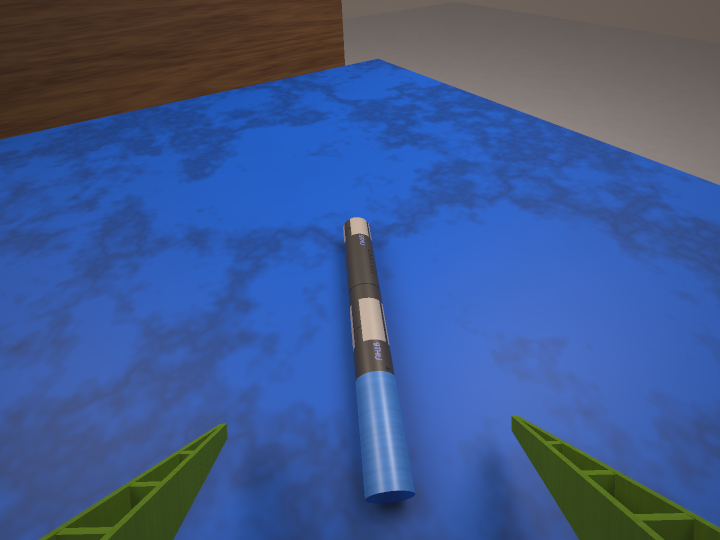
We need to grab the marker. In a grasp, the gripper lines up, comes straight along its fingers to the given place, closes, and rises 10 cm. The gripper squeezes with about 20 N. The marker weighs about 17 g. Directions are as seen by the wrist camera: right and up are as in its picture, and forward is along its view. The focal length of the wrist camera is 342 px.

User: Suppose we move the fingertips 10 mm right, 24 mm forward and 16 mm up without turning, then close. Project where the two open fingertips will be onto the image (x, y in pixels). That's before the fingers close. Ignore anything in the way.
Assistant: (272, 365) and (508, 358)

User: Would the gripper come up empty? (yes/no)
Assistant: no

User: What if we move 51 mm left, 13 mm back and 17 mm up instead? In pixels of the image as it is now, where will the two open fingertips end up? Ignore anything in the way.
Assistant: (48, 396) and (365, 387)
